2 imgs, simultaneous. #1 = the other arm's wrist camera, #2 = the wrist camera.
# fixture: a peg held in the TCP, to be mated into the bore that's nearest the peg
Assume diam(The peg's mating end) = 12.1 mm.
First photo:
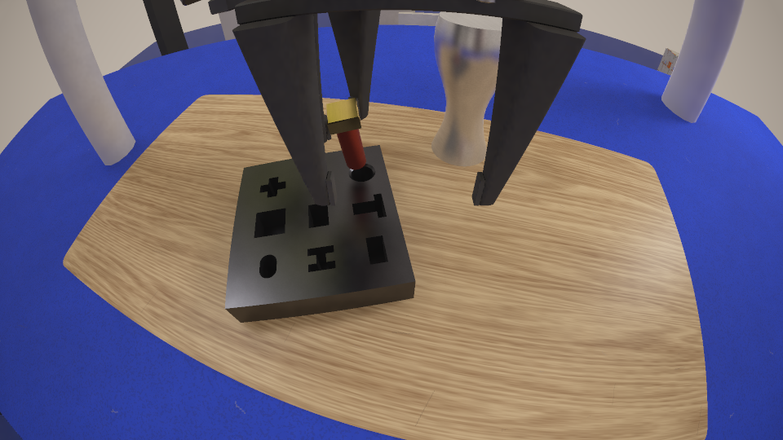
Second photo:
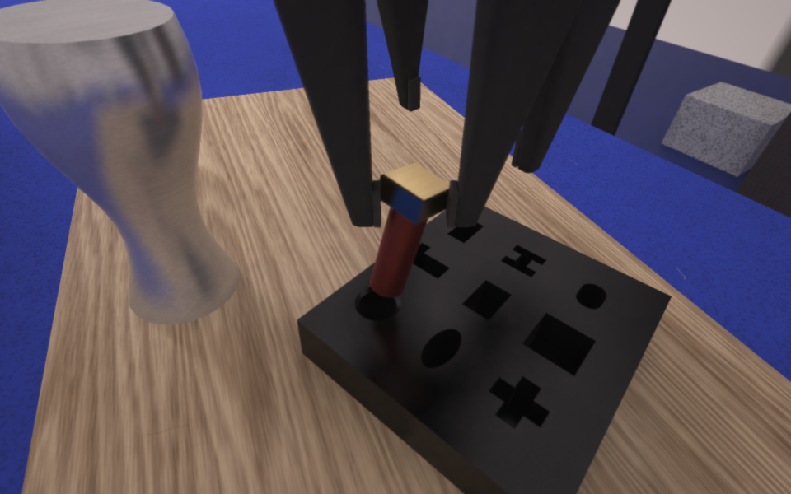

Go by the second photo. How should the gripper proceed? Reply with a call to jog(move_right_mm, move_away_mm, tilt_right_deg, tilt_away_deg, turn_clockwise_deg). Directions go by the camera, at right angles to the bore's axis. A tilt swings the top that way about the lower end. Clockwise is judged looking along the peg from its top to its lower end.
jog(-2.8, 0.9, -11, -3, 0)
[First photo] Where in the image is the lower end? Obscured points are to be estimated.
(356, 162)
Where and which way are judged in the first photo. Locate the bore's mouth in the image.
(361, 172)
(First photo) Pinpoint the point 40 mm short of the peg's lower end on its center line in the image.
(343, 114)
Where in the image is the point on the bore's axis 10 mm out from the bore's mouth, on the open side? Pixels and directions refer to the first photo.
(360, 160)
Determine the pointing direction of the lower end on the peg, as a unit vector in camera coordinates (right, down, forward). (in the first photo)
[0.09, 0.46, 0.88]
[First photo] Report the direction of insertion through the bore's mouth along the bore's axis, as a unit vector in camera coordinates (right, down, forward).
[0.01, 0.62, 0.79]
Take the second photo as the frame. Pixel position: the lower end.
(386, 286)
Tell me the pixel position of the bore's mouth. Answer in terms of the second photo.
(377, 302)
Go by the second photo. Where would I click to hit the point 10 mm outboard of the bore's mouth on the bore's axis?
(378, 283)
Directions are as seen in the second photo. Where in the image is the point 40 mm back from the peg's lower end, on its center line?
(416, 190)
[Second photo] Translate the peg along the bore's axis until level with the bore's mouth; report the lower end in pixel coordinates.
(385, 305)
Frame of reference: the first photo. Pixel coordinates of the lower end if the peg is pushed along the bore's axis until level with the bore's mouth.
(357, 174)
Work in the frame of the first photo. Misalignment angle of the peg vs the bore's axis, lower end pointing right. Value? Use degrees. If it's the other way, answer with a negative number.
6
